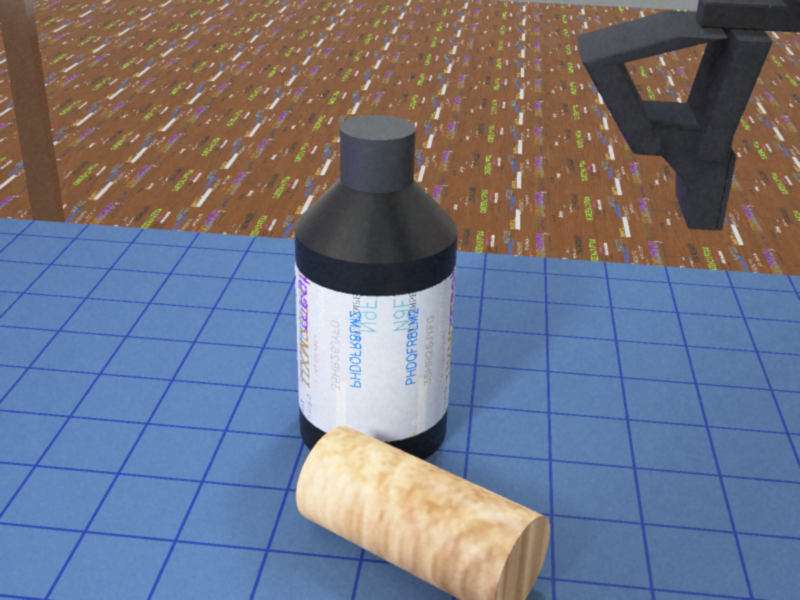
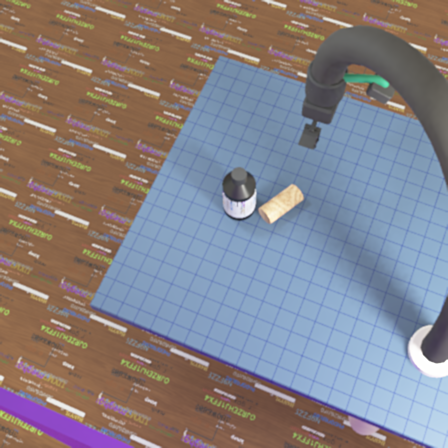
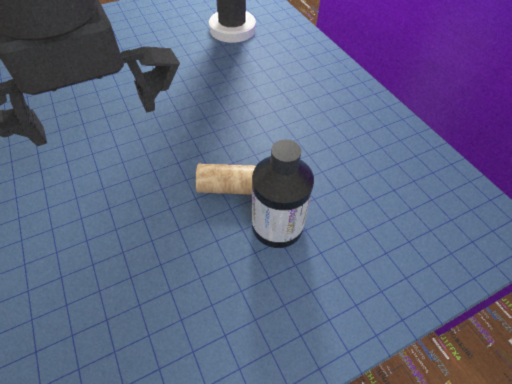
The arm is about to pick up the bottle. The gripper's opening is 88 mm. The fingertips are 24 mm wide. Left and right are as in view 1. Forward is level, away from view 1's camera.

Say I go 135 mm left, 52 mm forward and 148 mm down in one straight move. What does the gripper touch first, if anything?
The wooden rod
